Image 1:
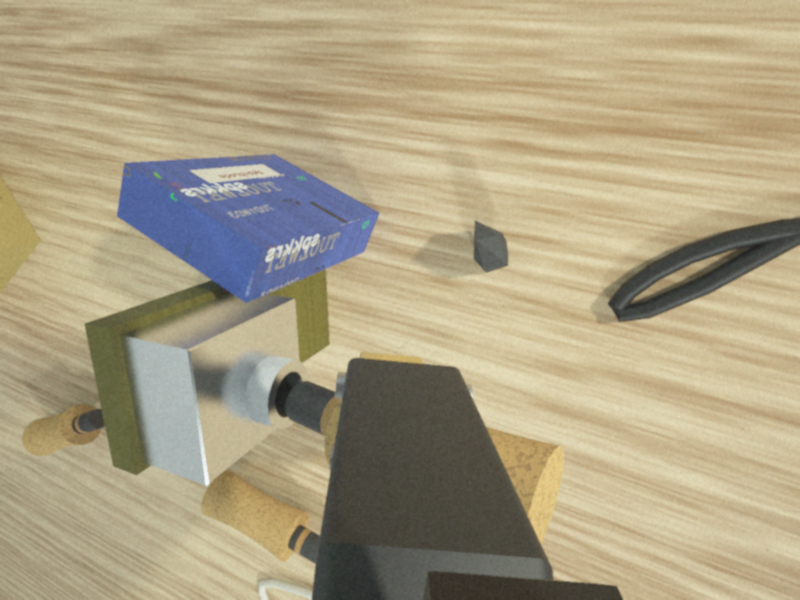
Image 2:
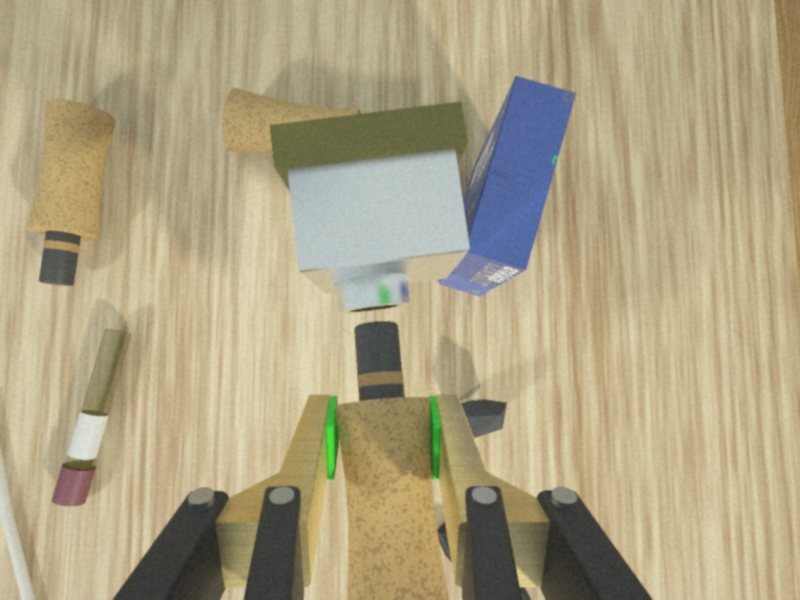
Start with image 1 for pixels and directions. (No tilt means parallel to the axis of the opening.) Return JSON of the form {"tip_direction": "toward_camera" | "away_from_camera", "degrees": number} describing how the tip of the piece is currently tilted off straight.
{"tip_direction": "away_from_camera", "degrees": 6}

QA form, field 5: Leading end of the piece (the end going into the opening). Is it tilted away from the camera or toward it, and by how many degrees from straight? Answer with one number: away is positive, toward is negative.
6°

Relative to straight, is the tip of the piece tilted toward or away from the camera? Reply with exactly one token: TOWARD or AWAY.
AWAY

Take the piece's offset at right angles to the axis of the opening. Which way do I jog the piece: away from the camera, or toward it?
away

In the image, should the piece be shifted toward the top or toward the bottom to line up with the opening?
Toward the top

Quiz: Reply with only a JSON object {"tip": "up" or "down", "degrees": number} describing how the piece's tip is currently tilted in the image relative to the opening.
{"tip": "up", "degrees": 7}

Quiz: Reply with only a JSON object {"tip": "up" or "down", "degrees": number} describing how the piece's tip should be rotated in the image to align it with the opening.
{"tip": "down", "degrees": 7}

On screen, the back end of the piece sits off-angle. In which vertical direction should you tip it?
Up
